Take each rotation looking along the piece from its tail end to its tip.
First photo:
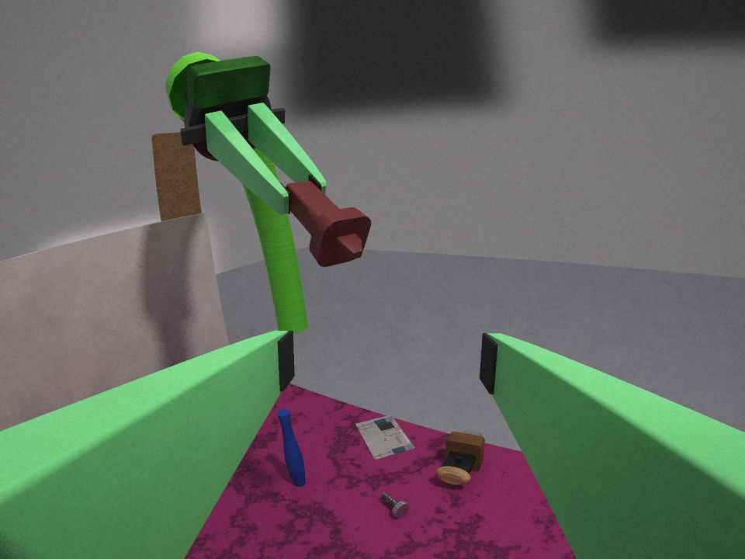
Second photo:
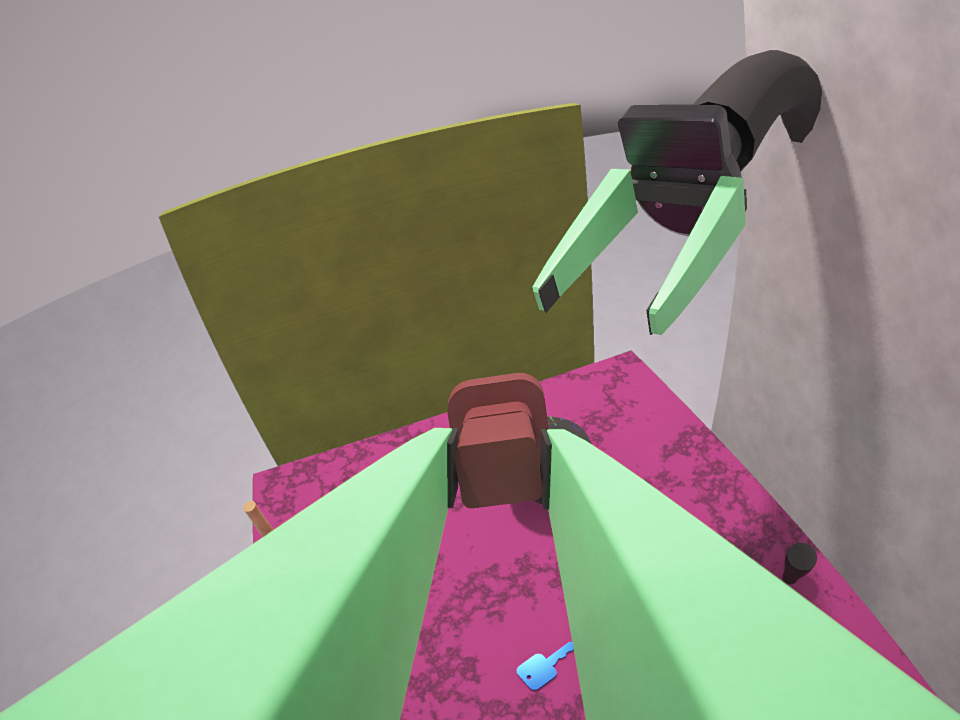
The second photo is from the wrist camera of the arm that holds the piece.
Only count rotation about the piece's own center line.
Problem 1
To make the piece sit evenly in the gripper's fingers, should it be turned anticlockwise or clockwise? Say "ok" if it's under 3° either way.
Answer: Clockwise
